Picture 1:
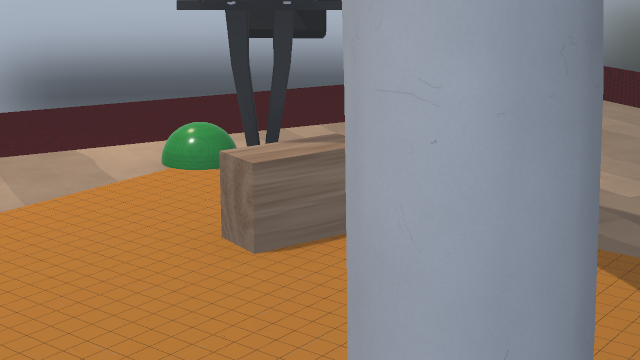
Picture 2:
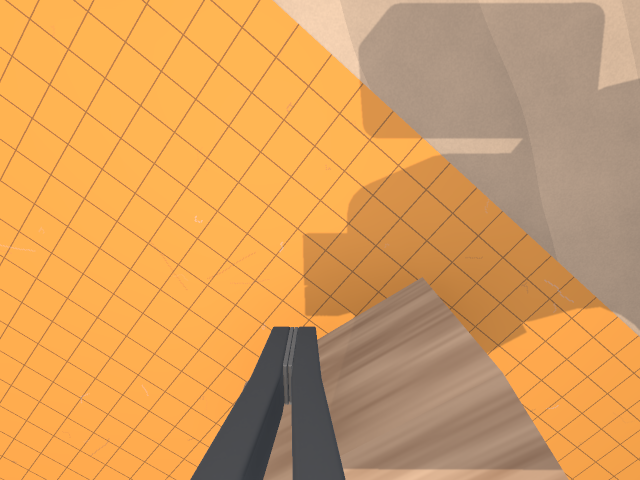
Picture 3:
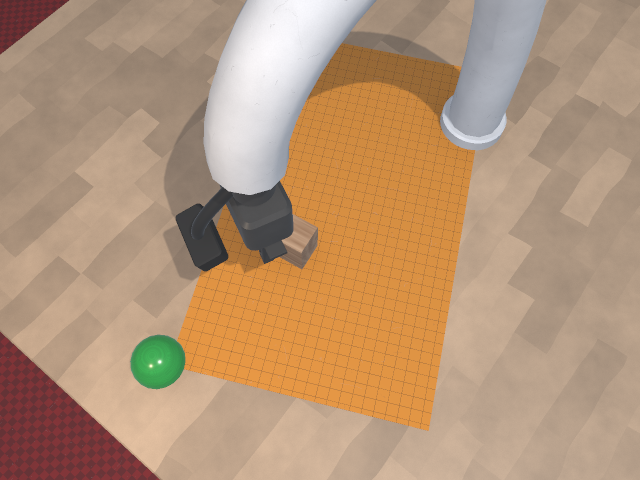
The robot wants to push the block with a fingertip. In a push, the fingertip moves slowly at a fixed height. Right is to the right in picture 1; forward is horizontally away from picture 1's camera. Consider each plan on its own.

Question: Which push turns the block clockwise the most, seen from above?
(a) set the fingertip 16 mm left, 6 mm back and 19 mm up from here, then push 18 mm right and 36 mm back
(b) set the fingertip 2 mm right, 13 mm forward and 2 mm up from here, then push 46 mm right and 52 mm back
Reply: (b)

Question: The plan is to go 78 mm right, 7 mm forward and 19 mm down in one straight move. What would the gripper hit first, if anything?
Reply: The block

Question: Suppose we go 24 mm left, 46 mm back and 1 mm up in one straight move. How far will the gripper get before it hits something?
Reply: About 10 mm

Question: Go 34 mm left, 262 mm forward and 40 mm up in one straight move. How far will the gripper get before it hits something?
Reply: All the way

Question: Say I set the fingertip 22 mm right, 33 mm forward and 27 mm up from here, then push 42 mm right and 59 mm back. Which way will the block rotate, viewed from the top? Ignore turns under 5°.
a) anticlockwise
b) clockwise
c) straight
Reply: b

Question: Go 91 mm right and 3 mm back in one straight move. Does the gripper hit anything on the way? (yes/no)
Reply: yes

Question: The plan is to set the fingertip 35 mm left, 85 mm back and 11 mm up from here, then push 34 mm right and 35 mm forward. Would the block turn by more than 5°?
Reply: No

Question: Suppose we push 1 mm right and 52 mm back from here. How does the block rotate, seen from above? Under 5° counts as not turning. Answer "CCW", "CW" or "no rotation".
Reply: CCW

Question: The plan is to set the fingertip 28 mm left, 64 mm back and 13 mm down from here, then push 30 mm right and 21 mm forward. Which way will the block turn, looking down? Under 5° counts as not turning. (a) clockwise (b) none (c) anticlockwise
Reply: b
